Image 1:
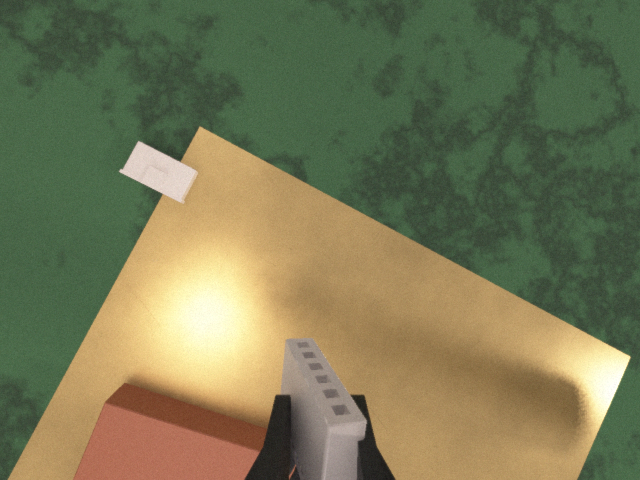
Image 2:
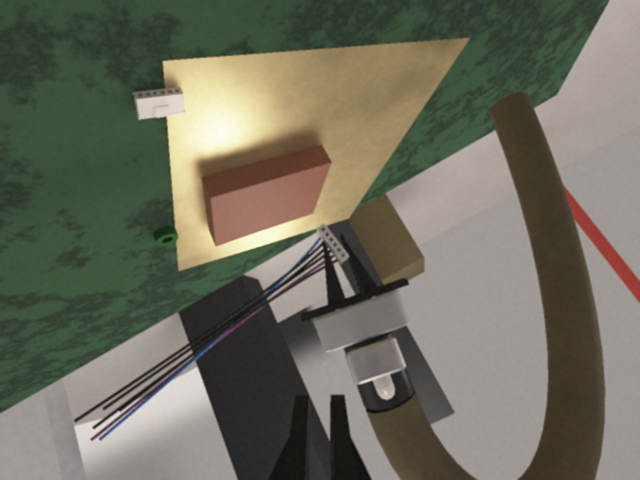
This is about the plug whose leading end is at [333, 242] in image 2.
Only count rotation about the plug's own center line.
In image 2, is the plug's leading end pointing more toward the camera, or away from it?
toward
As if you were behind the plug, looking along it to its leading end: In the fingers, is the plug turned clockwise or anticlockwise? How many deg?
18° clockwise
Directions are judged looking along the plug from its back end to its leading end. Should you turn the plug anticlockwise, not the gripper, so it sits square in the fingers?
yes
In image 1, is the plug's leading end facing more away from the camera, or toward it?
toward
